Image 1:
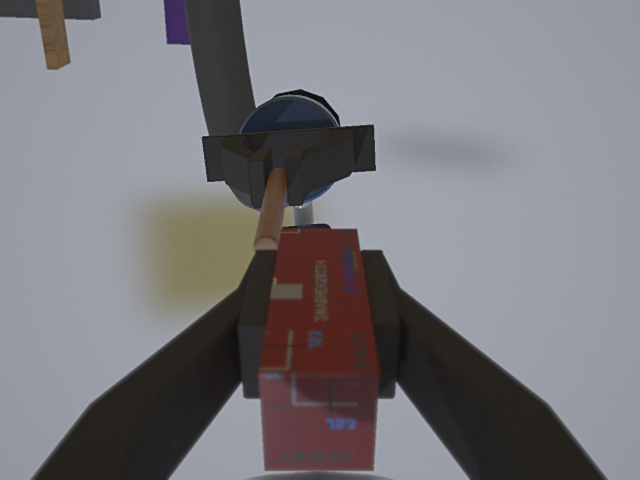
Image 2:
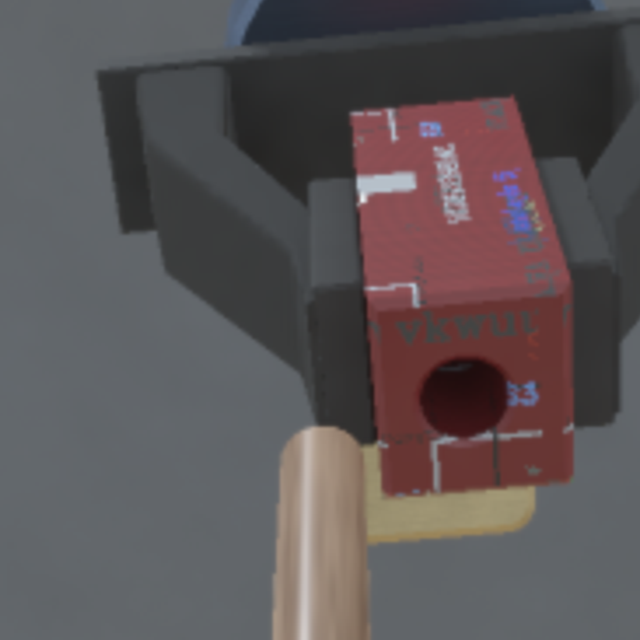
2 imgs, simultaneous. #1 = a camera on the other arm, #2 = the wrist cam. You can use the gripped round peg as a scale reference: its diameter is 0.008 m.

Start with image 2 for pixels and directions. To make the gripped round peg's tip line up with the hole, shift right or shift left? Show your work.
Tip at (322, 459), hole at (465, 401)
Gap along the axis ≈ 11.7 mm
Pushed straight in, it lands at (321, 405)
Its miss has a component of 143.7 px left
Scale that way ≈ 9.88 px/mm
Offset = 143.7 / 9.88 = 14.5 mm
Answer: right
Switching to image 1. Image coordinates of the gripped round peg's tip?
(266, 247)
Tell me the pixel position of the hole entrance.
(315, 263)
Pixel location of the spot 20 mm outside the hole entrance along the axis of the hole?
(316, 232)
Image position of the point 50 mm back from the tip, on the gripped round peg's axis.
(276, 191)
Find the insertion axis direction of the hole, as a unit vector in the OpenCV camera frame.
[0.00, 0.42, -0.91]
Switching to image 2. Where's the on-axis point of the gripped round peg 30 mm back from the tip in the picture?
(321, 623)
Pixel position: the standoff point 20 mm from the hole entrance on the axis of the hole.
(481, 498)
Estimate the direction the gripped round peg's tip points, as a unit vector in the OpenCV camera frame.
[0.01, -0.55, 0.84]
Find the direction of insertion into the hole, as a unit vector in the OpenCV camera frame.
[0.00, -0.56, 0.83]
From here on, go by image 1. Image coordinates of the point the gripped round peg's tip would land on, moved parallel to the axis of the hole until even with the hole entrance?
(262, 267)
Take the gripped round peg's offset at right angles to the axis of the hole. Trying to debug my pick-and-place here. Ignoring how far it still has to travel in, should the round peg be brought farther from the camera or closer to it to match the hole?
Closer
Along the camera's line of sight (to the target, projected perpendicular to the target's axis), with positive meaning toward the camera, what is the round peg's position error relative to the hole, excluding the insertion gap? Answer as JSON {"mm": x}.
{"mm": -2.7}
